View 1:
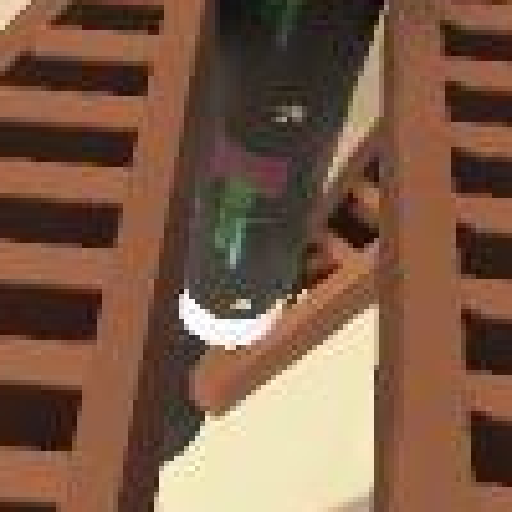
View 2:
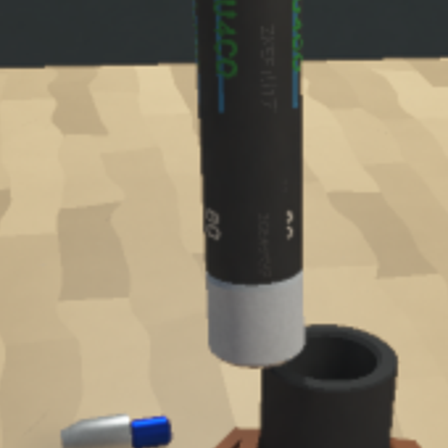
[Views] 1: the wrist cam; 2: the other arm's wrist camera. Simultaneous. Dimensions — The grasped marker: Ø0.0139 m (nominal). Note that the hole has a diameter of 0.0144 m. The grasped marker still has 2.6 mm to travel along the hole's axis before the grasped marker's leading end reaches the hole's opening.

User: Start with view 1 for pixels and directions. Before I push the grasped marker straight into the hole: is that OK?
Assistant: No. Swing the grasped marker's back end 4 degrees to the far side, pivoting on its leading end. Shift the grasped marker 12 mm left and 3 mm to the far side. Then guide it straight in.
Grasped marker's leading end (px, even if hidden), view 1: (230, 289)
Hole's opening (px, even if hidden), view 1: (138, 272)
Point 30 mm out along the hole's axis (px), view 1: (138, 185)
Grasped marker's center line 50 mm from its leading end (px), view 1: (259, 166)
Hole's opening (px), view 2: (330, 354)
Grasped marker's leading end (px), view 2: (256, 349)
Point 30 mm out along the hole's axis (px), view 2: (344, 167)
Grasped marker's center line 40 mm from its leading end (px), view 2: (249, 78)
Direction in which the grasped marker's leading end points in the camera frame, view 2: [-0.01, 0.92, 0.39]
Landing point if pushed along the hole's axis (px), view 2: (256, 365)
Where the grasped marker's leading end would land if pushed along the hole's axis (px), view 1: (230, 296)
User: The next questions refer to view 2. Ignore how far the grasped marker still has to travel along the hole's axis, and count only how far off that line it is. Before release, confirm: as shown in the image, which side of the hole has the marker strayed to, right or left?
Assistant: Left
